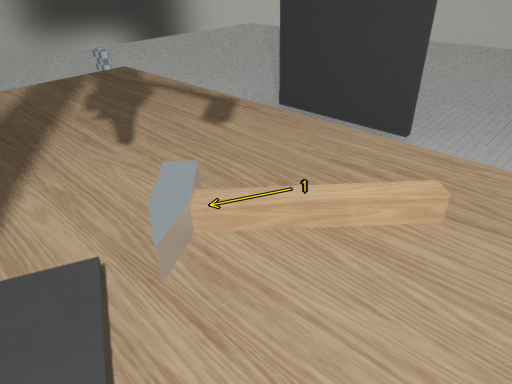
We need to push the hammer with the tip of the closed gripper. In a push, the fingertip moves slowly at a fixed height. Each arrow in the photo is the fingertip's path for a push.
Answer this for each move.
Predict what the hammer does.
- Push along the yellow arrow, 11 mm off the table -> It slides, and turns clockwise by about 10° (seen from above).
